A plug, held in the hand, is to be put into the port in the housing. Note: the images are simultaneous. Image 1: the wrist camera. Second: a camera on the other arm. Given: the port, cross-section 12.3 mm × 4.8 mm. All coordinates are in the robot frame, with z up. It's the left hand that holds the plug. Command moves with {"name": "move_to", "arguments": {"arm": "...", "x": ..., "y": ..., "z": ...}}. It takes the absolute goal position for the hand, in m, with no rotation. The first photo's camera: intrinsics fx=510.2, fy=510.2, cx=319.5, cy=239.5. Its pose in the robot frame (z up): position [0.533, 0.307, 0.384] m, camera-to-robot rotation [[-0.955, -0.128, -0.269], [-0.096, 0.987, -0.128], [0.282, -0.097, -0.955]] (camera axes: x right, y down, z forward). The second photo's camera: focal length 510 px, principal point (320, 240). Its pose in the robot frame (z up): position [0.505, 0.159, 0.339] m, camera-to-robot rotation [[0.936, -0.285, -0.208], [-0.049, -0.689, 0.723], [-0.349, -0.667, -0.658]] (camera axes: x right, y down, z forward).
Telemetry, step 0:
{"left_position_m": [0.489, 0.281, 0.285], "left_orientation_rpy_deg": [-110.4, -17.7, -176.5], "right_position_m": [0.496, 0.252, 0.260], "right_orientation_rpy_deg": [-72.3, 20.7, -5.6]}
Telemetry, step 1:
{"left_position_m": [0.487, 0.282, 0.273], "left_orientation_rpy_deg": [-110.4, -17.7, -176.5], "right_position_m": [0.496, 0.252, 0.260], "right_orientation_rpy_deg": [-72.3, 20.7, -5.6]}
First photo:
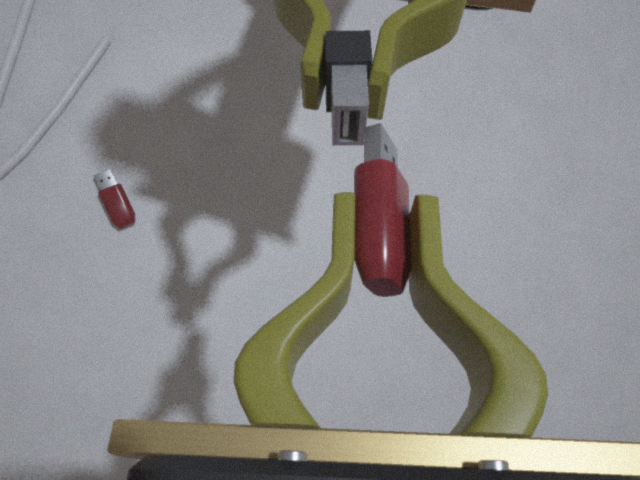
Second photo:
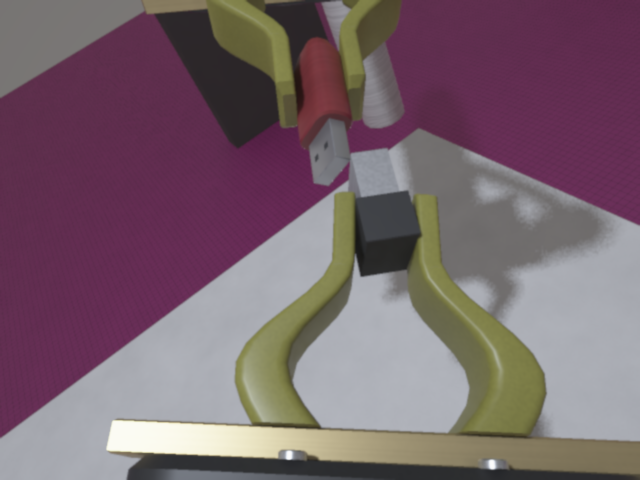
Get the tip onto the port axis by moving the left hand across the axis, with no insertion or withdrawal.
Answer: {"name": "move_to", "arguments": {"arm": "left", "x": 0.495, "y": 0.282, "z": 0.272}}
